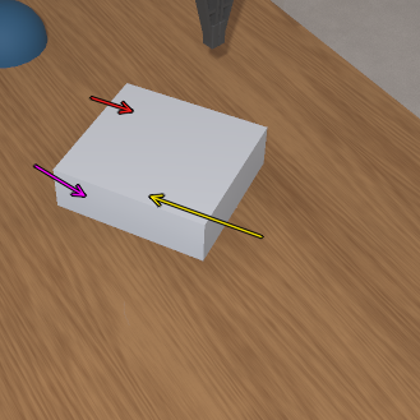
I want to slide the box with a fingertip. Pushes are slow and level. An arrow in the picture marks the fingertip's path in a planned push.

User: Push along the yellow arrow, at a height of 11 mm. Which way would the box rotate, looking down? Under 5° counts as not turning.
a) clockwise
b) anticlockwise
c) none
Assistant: a
